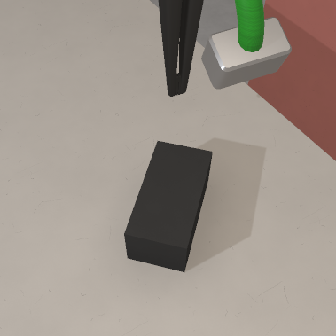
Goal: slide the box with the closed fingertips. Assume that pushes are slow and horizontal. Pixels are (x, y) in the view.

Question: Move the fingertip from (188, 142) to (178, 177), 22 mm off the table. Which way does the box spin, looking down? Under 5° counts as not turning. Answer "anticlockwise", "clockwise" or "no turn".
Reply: no turn
